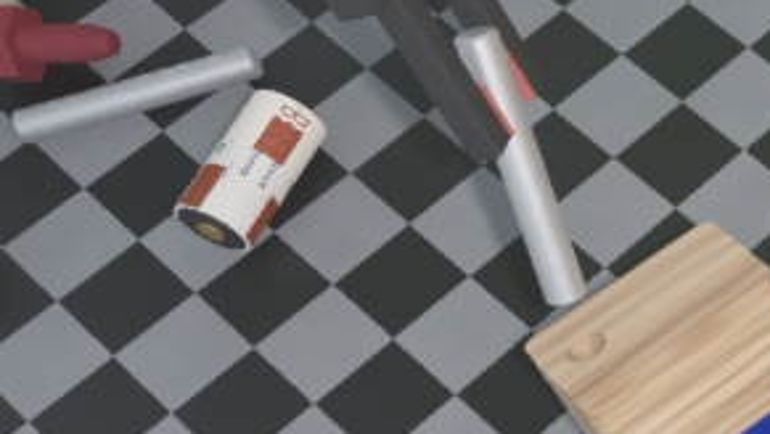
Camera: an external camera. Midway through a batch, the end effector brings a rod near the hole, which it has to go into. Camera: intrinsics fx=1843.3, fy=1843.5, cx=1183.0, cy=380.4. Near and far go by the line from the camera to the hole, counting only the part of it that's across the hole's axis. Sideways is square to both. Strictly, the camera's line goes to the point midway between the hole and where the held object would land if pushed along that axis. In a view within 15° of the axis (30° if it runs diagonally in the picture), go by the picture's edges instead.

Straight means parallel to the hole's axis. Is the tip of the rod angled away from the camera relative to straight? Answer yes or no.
no
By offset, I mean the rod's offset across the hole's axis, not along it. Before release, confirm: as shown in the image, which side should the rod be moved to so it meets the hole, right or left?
Left
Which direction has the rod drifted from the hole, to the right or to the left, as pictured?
It has drifted to the right.
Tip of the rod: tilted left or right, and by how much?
Left by 13°
